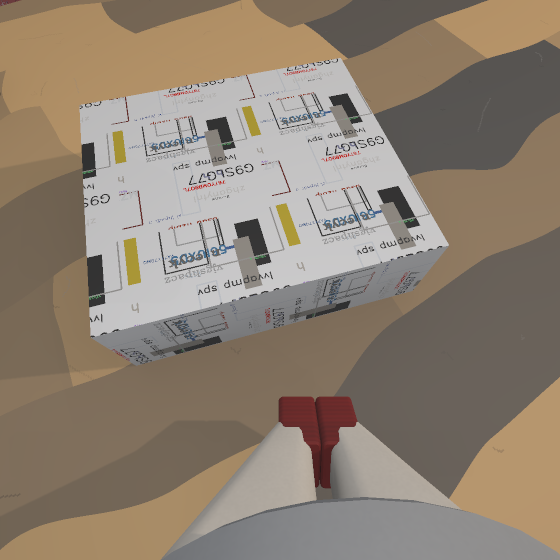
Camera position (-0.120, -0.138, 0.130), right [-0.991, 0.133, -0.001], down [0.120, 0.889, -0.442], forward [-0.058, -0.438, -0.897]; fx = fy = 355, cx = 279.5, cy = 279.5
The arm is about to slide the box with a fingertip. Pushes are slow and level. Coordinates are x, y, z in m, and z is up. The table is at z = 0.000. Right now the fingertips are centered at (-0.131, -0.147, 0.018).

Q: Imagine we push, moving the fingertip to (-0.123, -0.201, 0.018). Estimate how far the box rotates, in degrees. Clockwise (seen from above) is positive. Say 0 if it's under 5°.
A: 0
